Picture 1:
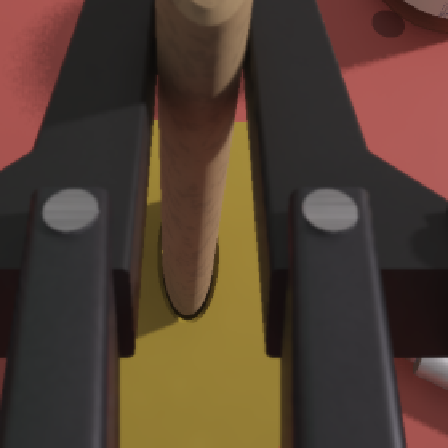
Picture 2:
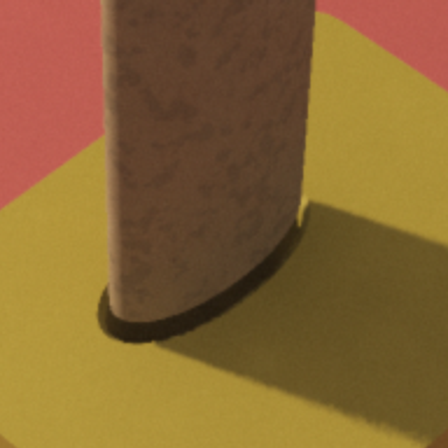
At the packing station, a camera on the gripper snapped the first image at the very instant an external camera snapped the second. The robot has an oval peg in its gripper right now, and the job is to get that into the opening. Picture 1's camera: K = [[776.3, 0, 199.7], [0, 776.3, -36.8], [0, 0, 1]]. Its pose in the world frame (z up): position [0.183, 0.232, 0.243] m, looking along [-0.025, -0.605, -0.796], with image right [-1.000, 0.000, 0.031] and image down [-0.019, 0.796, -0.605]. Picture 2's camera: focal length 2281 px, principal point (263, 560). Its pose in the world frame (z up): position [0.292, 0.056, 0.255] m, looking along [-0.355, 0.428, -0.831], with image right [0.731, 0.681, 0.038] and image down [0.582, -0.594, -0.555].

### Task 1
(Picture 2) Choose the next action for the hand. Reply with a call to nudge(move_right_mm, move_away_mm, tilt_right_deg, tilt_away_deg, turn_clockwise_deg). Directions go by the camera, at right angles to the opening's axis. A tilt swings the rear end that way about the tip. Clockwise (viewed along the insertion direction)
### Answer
nudge(-0.1, 0.0, 0, 0, 0)
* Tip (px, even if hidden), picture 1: (187, 250)
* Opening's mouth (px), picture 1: (188, 251)
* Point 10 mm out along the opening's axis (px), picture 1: (189, 237)
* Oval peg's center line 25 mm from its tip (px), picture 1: (190, 211)
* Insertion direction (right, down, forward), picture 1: [-0.03, 0.60, 0.80]
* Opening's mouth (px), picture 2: (205, 260)
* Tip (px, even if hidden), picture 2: (207, 254)
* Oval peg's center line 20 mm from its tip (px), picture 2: (210, 123)
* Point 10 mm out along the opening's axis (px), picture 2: (207, 198)
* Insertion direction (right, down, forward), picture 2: [-0.04, 0.55, 0.83]
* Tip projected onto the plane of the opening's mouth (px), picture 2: (206, 260)
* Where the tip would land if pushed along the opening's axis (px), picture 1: (187, 251)
